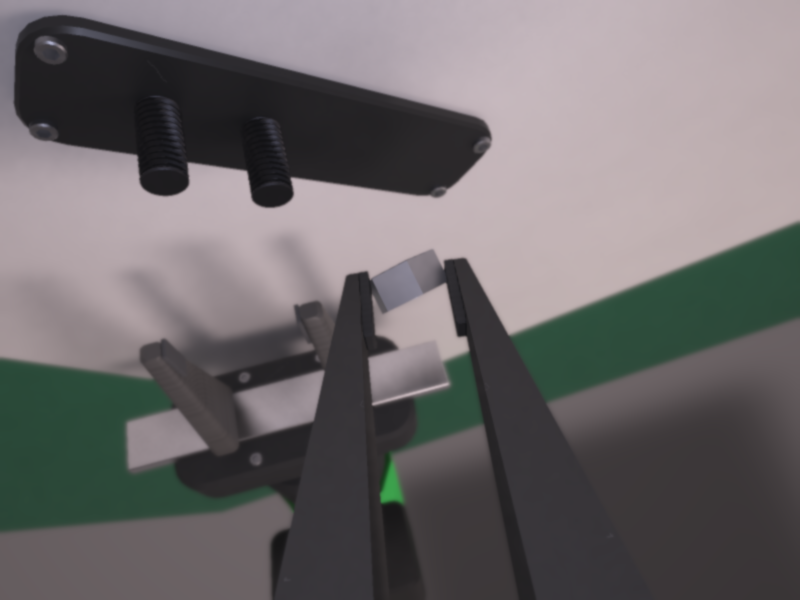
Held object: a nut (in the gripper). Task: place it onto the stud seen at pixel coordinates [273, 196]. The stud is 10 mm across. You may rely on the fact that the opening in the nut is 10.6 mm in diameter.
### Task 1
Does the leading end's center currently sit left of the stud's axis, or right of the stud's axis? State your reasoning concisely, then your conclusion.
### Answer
Leading end at (399, 265), stud at (273, 196)
Gap along the axis ≈ 18.7 mm
Pushed straight on, it lands at (381, 200)
Its miss has a component of 105.1 px right
Scale that way ≈ 4.22 px/mm
Offset = 105.1 / 4.22 = 24.9 mm
Answer: right

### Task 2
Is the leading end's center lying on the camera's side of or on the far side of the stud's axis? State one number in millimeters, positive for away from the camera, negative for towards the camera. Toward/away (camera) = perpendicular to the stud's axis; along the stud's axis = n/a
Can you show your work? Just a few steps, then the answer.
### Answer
Leading end at (399, 265), stud at (273, 196)
Gap along the axis ≈ 18.7 mm
Pushed straight on, it lands at (381, 200)
Its miss has a component of 25.4 px away from the camera
Scale that way ≈ 2.36 px/mm
Offset = 25.4 / 2.36 = 10.8 mm
Answer: 10.8

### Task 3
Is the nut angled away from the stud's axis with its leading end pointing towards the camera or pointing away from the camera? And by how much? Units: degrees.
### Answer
towards, 21°

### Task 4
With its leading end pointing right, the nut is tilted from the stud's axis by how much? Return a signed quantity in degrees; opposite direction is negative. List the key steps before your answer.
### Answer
Leading end at (399, 265)
10 mm back along its center line: (418, 303)
If it were straight, that would be at (409, 304)
The difference has a component of 10.1 px right
At about 4.28 px/mm, that's 10.1 / 4.28 = 2.4 mm
Its tail end leans asin(2.4 / 10) = 14° that way, so its leading end points left
Answer: -14
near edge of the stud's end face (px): (268, 184)
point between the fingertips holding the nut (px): (406, 272)
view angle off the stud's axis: 56°
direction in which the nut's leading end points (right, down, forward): [-0.45, -0.90, 0.01]
